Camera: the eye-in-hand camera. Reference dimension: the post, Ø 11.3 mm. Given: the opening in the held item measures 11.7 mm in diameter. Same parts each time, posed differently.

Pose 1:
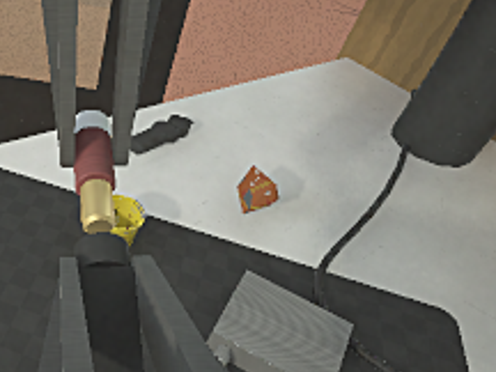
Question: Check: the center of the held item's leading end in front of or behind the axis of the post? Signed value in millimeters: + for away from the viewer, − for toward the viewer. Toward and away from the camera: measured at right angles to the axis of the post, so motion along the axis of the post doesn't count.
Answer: 0.0
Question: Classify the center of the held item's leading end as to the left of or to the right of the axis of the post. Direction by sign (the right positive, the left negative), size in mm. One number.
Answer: 0.0

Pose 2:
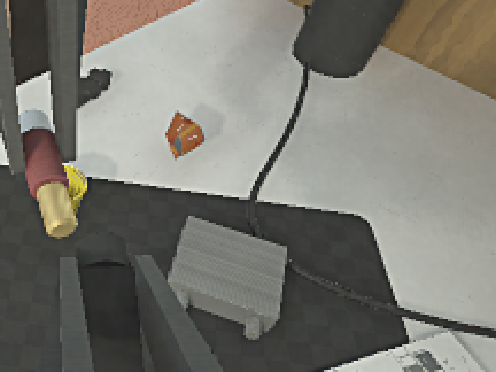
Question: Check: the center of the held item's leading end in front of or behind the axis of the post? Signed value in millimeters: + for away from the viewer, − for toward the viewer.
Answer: -5.9
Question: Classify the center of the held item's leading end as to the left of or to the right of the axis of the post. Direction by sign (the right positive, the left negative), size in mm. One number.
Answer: 10.4

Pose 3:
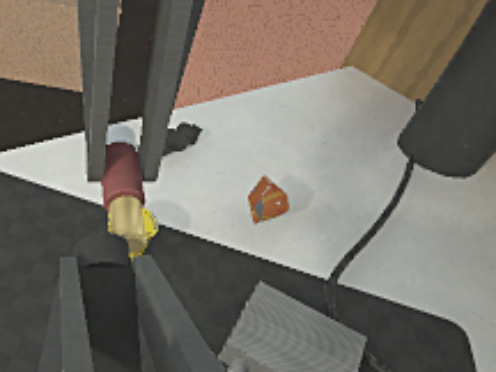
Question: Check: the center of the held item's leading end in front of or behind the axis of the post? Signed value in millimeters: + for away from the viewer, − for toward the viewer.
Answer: -3.8
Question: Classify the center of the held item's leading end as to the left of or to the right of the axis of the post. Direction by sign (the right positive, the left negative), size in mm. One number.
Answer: -9.3

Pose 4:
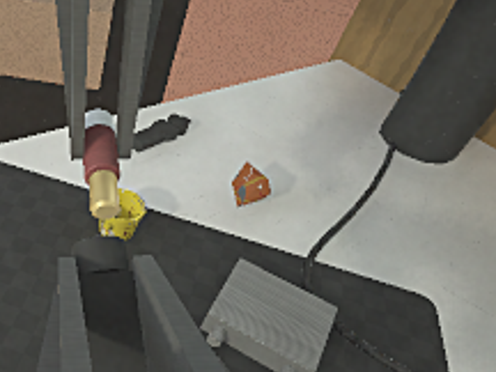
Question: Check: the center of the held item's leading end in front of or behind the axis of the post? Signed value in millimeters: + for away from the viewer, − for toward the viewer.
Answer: -18.5
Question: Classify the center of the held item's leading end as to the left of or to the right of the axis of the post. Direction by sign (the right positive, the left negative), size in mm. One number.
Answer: -3.9

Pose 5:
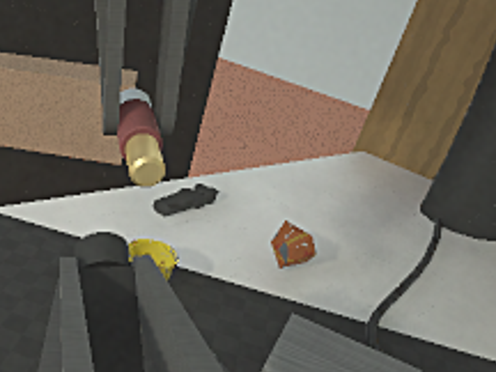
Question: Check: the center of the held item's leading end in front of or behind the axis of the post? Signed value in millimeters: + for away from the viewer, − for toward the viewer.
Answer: 18.2
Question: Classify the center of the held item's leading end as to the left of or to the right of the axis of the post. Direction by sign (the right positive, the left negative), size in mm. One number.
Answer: -18.5

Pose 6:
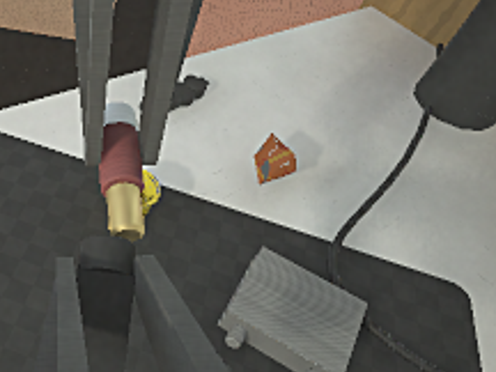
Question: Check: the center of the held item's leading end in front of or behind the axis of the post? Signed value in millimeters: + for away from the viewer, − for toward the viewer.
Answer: 0.3
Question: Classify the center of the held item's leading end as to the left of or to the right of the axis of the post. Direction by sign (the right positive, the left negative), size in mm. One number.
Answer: -6.4

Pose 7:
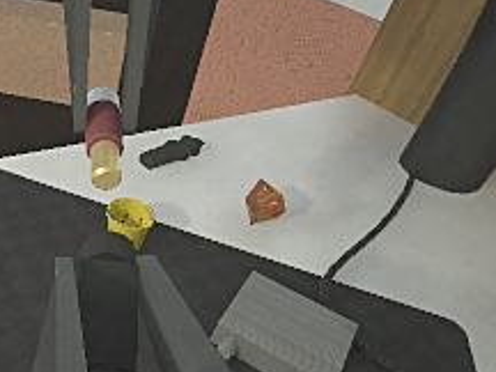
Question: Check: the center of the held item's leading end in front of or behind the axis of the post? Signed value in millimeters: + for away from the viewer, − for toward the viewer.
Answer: 3.8
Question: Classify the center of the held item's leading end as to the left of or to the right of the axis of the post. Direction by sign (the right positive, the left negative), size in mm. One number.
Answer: -0.7

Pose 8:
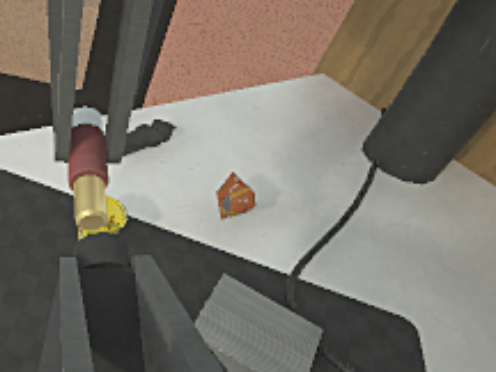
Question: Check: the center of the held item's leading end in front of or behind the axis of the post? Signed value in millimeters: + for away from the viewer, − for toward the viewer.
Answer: -1.0
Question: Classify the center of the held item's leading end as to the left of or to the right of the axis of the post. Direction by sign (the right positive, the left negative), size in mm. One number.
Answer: 2.2
